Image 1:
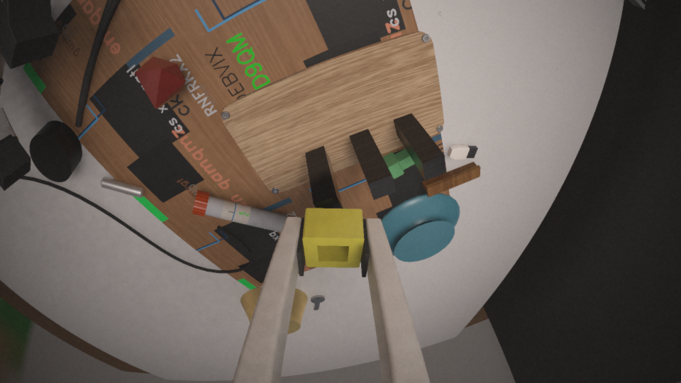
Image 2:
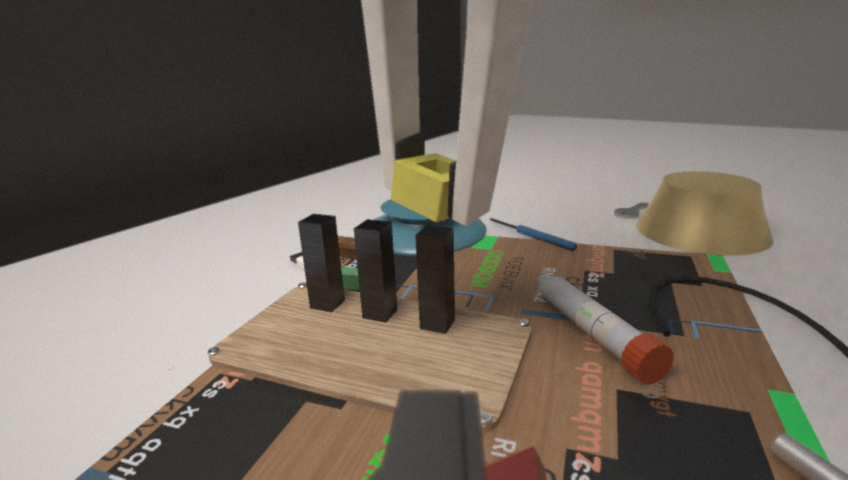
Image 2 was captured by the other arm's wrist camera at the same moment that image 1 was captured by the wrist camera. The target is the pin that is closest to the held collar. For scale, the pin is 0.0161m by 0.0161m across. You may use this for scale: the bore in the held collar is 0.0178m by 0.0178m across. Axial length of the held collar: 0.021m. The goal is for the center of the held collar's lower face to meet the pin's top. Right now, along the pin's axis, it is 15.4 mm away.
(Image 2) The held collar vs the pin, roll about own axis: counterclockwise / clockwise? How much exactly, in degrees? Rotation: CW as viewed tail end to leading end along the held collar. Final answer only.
20° clockwise

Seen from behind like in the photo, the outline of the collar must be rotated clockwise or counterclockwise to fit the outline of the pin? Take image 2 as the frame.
counterclockwise

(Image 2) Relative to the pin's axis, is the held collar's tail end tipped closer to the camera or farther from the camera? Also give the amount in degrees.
4° closer

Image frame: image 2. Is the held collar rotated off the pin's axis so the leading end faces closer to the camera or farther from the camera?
Farther

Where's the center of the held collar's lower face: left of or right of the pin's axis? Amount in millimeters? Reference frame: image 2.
0 mm

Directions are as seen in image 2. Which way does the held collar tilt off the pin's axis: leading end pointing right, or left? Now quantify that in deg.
10° left

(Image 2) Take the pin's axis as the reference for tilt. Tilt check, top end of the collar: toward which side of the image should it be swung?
Left

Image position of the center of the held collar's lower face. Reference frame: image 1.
(333, 225)

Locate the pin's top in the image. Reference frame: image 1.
(329, 207)

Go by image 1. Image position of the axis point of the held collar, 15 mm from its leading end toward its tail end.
(333, 245)

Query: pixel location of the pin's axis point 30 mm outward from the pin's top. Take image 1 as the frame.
(337, 243)

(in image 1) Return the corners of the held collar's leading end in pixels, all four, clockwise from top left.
(305, 207), (362, 208), (358, 240), (308, 239)

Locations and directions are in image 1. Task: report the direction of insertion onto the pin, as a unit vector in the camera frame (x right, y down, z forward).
[-0.18, -0.67, 0.72]

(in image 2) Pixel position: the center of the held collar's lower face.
(433, 204)

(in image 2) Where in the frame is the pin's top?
(434, 231)

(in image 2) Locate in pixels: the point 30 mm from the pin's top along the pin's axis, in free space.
(432, 177)

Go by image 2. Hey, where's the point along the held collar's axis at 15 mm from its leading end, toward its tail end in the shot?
(437, 177)

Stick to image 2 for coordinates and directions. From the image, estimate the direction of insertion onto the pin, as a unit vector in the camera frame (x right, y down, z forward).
[0.04, 0.93, 0.37]

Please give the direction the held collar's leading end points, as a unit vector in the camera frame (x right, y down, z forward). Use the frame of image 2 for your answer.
[-0.14, 0.89, 0.44]

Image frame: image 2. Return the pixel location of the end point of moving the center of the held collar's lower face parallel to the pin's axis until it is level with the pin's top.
(434, 231)

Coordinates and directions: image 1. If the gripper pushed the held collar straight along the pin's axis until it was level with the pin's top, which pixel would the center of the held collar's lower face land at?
(329, 207)
